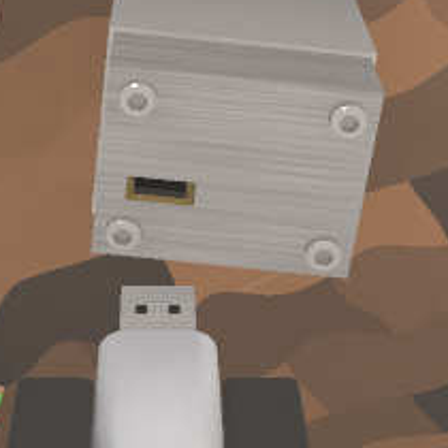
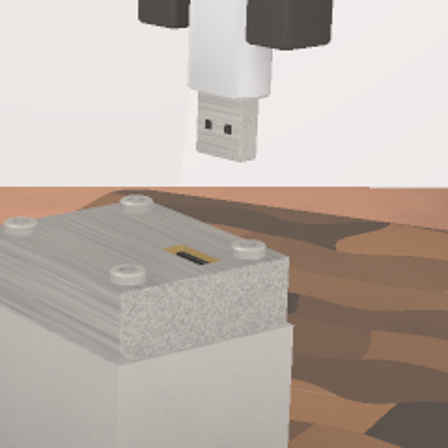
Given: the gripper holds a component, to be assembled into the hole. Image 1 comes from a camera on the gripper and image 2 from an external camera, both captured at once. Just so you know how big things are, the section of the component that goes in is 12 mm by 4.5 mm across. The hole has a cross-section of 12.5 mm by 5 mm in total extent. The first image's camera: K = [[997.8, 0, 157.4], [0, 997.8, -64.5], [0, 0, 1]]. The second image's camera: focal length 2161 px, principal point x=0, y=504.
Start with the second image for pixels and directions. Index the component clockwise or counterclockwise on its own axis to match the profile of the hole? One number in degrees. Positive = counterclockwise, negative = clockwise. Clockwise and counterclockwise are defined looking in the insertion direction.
-5.8
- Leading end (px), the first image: x=157, y=295
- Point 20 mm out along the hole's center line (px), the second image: x=193, y=151
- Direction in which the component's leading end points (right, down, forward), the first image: [0.00, -0.37, 0.93]
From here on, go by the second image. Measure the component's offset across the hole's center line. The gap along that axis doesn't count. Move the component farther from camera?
No
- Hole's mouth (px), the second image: x=190, y=254
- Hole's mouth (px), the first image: x=160, y=191
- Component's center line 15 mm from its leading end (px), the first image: x=157, y=364
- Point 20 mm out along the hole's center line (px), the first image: x=157, y=262
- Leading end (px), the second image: x=225, y=155
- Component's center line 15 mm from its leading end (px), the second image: x=229, y=75
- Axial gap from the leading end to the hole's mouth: 17.8 mm
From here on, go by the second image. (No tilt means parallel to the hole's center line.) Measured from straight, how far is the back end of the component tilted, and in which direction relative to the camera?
2.4°, away from the camera
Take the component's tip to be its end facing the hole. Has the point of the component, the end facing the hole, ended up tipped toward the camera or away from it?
Toward the camera
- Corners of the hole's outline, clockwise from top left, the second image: x=160, y=248, x=181, y=244, x=221, y=260, x=200, y=265
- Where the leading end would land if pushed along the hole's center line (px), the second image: x=222, y=246
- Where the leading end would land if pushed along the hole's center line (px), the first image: x=160, y=229
